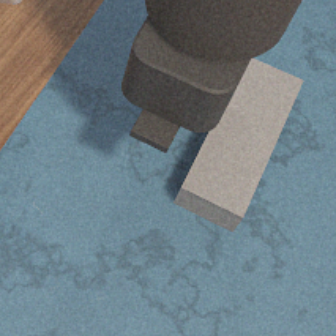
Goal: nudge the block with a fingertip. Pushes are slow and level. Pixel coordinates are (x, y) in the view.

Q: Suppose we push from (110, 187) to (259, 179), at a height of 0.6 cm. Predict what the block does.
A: It slides, and turns counterclockwise by about 45° (seen from above).
